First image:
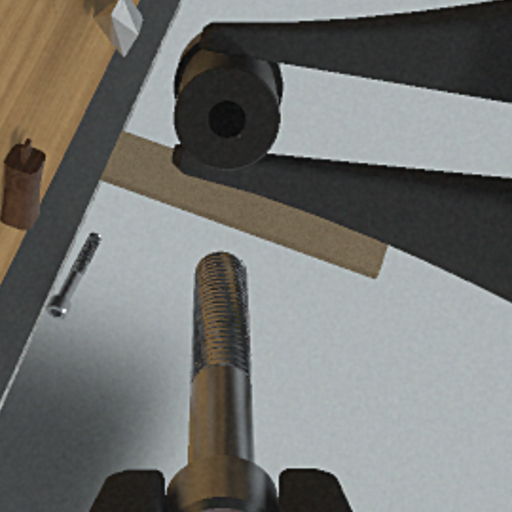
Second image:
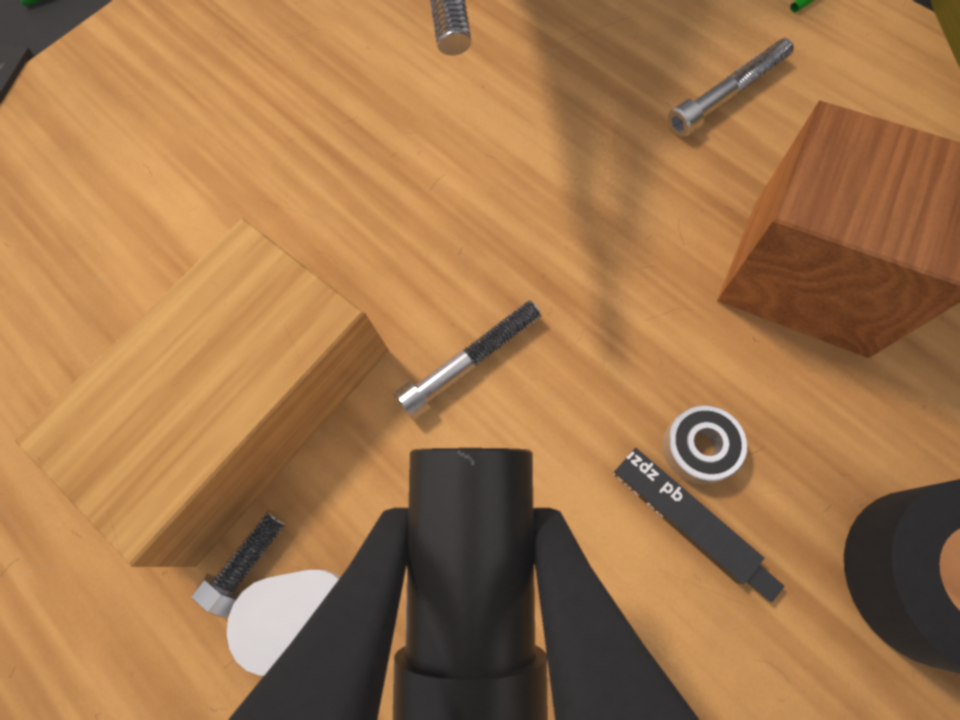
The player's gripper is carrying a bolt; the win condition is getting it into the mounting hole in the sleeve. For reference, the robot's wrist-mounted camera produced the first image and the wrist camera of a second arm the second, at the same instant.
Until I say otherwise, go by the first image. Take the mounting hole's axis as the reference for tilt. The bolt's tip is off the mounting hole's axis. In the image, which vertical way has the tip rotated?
Up

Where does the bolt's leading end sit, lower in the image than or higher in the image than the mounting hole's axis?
lower

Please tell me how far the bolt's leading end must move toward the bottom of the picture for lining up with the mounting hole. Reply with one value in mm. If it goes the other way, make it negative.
-3.1
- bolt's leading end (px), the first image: [220, 273]
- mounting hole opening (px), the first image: [226, 119]
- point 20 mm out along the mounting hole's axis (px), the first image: [225, 148]
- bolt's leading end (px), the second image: [454, 44]
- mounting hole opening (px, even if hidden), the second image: [471, 450]
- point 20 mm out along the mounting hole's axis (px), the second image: [471, 317]
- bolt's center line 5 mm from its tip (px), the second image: [450, 17]
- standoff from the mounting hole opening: 66.3 mm
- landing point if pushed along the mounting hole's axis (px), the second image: [450, 449]
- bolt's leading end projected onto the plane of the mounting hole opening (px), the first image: [226, 137]

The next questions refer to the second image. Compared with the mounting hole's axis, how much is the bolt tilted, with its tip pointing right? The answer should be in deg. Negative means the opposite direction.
8
